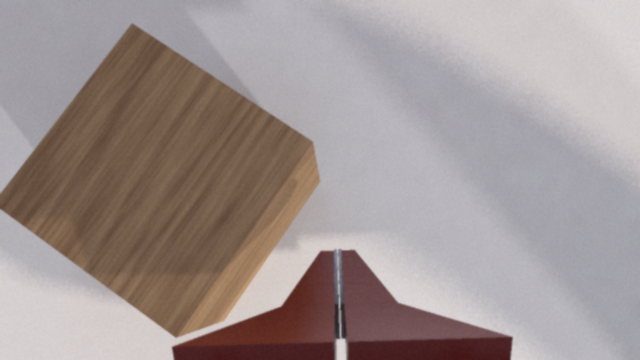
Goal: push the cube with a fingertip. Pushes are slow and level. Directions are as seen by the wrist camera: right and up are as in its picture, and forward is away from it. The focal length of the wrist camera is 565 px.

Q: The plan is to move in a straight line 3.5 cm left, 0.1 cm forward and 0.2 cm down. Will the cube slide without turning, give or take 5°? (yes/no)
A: no
